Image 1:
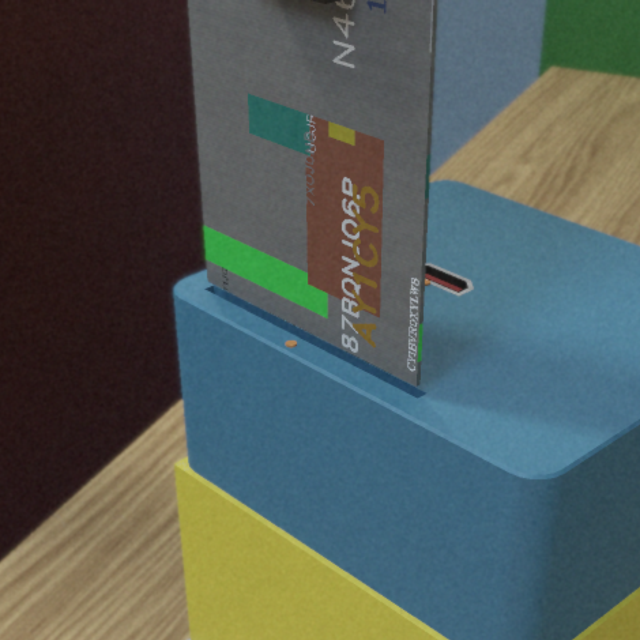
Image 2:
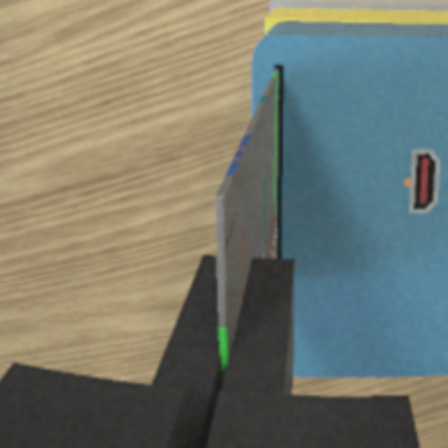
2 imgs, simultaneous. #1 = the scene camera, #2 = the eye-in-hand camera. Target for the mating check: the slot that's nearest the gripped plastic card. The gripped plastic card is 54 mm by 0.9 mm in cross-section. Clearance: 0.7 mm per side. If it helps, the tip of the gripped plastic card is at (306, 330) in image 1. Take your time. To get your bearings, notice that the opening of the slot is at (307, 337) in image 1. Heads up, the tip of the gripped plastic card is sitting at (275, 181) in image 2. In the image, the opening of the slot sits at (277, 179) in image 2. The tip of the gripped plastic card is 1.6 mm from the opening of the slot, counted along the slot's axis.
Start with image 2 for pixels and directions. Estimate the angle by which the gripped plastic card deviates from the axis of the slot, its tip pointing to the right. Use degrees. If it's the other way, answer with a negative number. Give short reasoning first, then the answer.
Tip at (275, 181)
30 mm back along its center line: (264, 230)
If it were straight, that would be at (265, 230)
The difference has a component of 0.5 px to the left
At about 5.29 px/mm, that's 0.5 / 5.29 = 0.1 mm
Its back end leans asin(0.1 / 30) = 0° that way
Final answer: 0
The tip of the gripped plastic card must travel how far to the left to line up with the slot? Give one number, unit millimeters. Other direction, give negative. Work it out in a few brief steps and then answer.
Tip at (275, 181), slot at (277, 179)
Gap along the axis ≈ 1.6 mm
Pushed straight in, it lands at (275, 179)
Its miss has a component of 1.6 px to the left
Scale that way ≈ 4.26 px/mm
Offset = 1.6 / 4.26 = 0.4 mm
Final answer: -0.4
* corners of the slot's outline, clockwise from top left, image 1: (204, 289), (214, 285), (427, 393), (417, 398)
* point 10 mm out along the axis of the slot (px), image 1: (306, 286)
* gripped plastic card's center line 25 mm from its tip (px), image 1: (303, 195)
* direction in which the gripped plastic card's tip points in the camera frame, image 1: [0.01, 0.81, 0.59]
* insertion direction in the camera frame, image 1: [0.00, 0.81, 0.59]
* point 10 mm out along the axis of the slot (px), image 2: (274, 193)
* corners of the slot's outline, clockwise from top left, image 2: (274, 64), (284, 65), (281, 283), (272, 282)
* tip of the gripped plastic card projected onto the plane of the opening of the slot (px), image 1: (306, 338)
